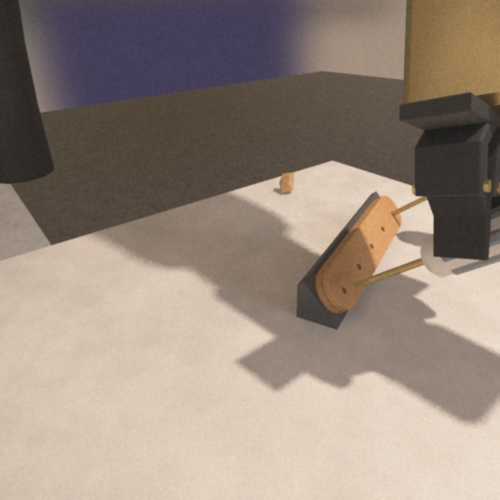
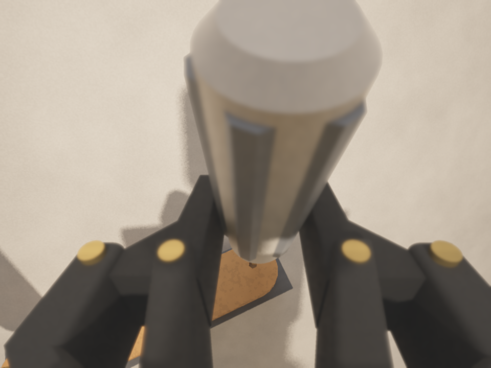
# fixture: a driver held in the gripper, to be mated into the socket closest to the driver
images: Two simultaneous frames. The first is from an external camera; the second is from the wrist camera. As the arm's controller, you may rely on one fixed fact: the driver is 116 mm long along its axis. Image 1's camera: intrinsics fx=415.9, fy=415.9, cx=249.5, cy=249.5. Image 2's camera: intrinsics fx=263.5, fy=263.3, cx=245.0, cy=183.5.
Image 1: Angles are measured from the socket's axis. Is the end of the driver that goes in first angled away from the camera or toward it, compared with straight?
away

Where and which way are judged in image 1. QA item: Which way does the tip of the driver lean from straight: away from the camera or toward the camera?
The tip leans 2° away from the camera.

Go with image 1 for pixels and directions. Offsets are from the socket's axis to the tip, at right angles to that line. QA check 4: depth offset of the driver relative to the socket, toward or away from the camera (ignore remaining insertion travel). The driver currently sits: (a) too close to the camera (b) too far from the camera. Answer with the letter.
a

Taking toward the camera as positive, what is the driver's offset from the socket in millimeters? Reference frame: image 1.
0.9 mm
